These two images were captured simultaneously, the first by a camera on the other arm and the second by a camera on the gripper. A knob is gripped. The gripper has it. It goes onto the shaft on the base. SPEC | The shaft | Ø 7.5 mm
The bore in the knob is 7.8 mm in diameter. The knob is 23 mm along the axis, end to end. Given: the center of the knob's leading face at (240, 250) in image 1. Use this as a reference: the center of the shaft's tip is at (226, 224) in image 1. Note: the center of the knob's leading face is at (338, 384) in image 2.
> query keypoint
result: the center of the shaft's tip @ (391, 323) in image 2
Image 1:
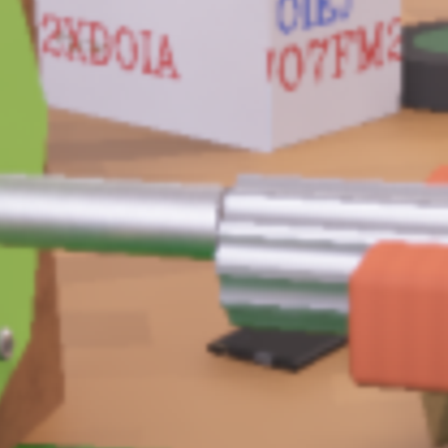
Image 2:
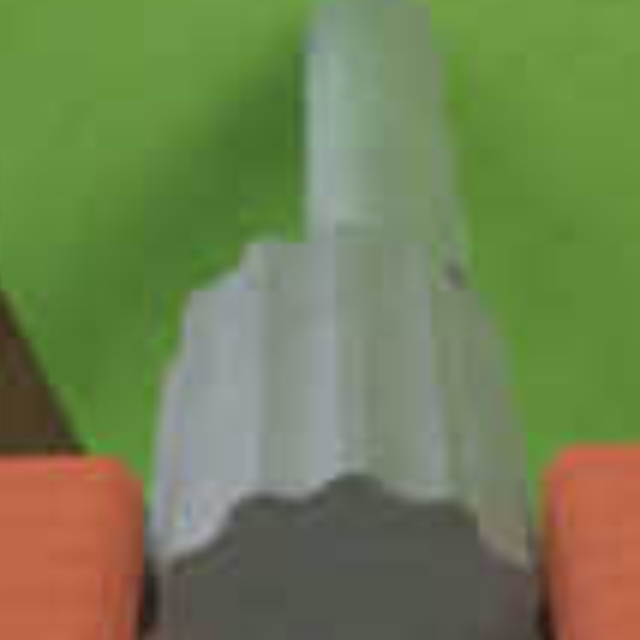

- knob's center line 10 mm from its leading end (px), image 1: (337, 257)
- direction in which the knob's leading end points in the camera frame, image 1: [-0.95, -0.10, 0.31]
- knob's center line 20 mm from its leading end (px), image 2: (344, 620)
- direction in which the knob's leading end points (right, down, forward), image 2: [0.01, -0.21, 0.98]
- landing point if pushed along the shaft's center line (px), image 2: (337, 363)
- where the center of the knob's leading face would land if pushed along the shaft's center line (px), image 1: (219, 249)
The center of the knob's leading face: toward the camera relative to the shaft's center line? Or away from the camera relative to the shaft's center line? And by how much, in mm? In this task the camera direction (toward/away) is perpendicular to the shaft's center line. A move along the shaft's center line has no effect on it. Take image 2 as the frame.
away, 1.8 mm
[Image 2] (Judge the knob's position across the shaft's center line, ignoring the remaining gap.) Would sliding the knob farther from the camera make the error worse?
Yes
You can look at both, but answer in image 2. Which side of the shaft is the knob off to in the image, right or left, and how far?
Left, 2.5 mm
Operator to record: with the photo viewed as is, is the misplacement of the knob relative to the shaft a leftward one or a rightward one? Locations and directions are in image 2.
Leftward
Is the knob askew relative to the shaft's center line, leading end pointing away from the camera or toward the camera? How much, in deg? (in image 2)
0.0°
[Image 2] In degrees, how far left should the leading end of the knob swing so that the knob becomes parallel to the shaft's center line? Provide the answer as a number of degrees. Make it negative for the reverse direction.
0.0
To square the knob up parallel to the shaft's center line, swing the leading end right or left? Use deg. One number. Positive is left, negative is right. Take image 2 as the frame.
0.0
